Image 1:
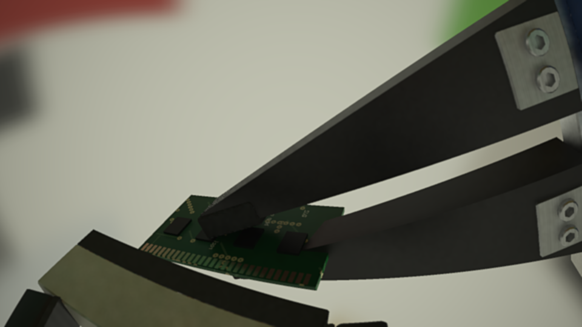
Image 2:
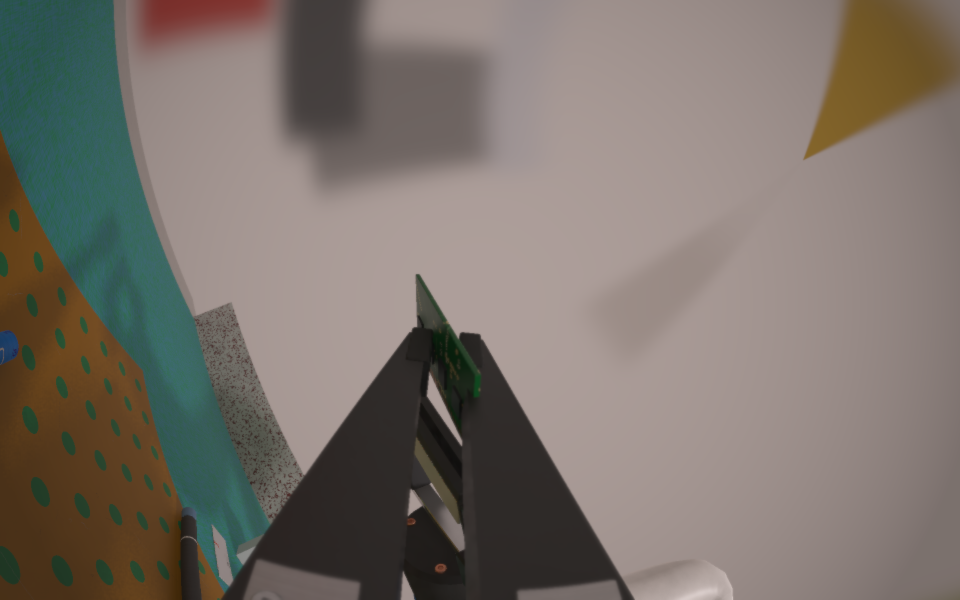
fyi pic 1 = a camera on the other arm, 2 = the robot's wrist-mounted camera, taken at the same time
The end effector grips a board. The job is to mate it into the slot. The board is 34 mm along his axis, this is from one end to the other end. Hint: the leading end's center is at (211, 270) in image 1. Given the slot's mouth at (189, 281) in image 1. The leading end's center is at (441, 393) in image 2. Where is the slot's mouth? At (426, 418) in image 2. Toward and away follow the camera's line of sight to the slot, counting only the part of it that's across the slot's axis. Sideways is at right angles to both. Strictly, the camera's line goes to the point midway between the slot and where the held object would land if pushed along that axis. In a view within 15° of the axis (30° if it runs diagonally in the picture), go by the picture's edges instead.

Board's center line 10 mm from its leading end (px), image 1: (227, 247)
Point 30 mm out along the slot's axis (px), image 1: (241, 212)
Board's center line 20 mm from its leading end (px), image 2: (441, 350)
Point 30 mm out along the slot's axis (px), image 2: (423, 357)
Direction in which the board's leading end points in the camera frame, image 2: [-0.06, 0.86, 0.50]
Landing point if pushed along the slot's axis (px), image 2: (441, 411)
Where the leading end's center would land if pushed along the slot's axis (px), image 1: (193, 296)
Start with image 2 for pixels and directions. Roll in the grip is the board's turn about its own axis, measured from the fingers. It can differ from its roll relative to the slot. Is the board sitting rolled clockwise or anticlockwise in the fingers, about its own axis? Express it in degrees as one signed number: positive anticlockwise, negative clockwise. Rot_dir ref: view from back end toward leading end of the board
+20
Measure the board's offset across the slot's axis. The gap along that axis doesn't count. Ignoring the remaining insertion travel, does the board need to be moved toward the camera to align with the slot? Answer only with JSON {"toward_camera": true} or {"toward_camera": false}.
{"toward_camera": true}
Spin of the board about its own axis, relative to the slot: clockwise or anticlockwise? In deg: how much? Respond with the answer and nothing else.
9° clockwise
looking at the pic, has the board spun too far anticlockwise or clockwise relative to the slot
clockwise
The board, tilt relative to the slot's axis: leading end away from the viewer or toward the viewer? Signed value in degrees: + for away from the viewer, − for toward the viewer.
0
